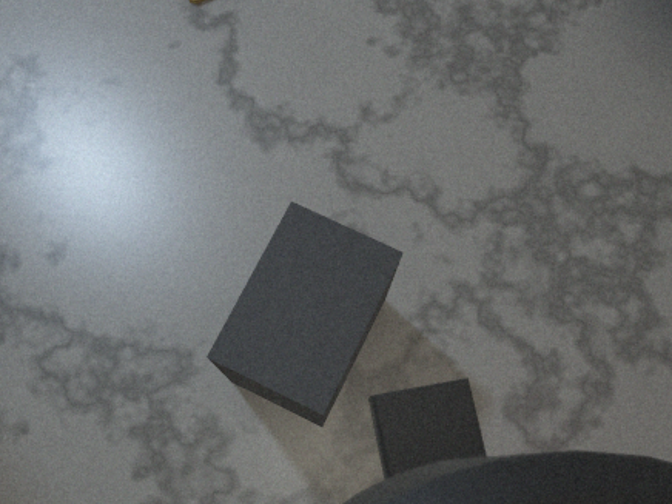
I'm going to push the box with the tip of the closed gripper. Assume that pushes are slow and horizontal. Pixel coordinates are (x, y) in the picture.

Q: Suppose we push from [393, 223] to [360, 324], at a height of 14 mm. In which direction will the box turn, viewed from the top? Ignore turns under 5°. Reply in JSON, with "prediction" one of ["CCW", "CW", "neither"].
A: {"prediction": "CW"}
